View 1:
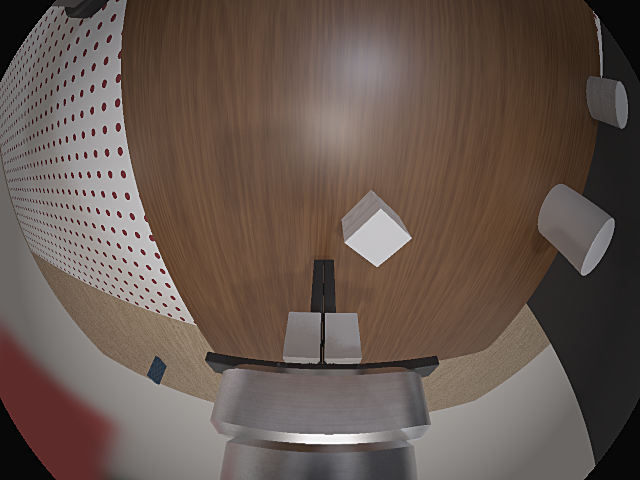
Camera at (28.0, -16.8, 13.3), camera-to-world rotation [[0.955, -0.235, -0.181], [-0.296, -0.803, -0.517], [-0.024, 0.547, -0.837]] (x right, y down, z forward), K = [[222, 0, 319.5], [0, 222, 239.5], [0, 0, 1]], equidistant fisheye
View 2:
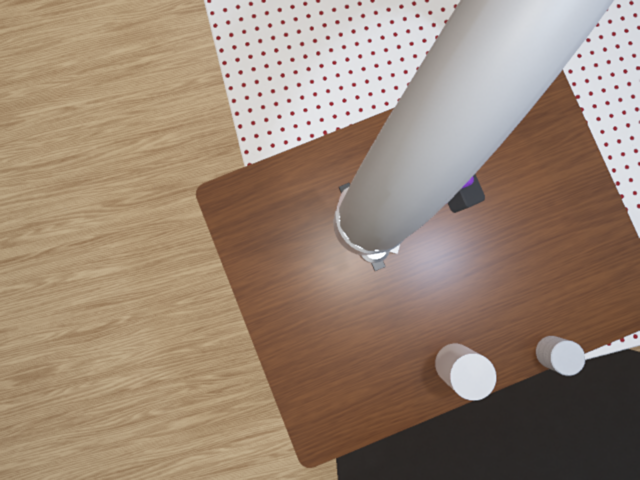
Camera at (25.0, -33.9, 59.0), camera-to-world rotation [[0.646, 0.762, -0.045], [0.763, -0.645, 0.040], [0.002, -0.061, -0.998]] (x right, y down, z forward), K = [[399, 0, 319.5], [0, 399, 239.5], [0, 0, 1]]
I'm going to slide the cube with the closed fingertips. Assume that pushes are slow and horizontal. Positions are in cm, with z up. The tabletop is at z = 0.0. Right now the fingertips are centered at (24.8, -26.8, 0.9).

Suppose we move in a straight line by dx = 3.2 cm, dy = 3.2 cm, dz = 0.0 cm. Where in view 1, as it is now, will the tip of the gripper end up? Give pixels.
(358, 220)

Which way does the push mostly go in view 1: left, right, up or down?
up

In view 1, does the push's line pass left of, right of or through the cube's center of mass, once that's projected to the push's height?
Left of it

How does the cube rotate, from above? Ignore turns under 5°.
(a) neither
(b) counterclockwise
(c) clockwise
c
